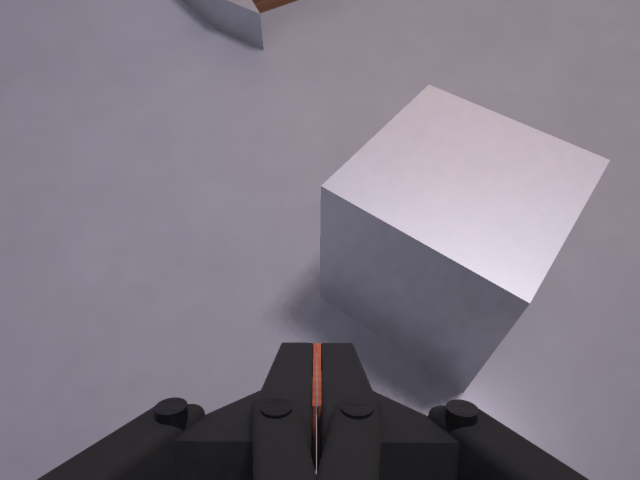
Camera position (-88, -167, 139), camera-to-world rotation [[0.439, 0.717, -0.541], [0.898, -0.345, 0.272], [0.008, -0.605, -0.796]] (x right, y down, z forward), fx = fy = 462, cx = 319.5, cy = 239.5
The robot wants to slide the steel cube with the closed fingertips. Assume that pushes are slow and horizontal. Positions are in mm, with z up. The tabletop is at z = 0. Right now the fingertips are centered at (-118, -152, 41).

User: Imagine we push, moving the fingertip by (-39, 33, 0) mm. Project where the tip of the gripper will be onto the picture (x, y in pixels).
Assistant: (363, 215)

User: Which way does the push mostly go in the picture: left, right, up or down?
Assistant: up

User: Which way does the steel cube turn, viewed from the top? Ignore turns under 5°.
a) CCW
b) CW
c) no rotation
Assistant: b
